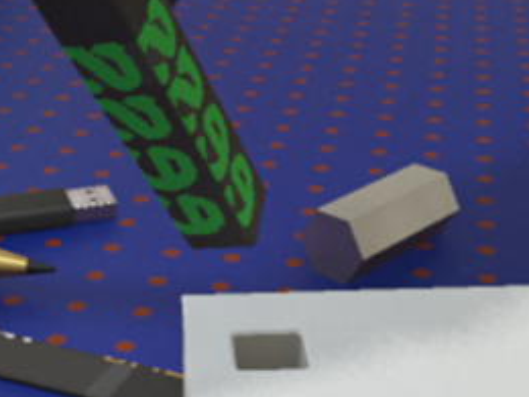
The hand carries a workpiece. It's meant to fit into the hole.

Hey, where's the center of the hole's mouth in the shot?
[270, 349]

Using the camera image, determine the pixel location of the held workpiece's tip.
[227, 217]

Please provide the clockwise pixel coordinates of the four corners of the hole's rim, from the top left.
[231, 332], [301, 330], [310, 367], [236, 369]

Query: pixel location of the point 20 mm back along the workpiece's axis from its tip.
[174, 125]

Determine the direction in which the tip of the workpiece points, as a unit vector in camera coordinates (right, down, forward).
[0.34, 0.56, 0.75]

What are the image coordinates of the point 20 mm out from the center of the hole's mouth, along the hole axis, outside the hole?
[272, 220]

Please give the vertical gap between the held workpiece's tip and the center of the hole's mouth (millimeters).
20.3

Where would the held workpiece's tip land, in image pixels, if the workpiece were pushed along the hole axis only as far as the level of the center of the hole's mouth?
[227, 348]

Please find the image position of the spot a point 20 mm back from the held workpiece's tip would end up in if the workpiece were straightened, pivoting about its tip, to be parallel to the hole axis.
[227, 74]

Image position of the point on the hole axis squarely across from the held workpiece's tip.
[272, 218]

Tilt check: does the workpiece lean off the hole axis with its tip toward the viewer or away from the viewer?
away

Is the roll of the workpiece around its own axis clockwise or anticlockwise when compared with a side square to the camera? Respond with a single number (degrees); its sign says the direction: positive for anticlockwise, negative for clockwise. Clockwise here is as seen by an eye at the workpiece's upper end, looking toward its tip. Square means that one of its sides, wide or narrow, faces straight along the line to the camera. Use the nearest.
-34

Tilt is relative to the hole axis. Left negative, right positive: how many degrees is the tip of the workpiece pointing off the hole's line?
18°

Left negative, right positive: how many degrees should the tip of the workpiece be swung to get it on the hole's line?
-18°

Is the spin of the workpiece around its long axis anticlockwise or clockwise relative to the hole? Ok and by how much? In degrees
19° clockwise

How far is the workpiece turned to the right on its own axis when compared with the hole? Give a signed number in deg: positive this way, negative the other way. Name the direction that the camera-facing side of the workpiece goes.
-19

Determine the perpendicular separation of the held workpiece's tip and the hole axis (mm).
5.9
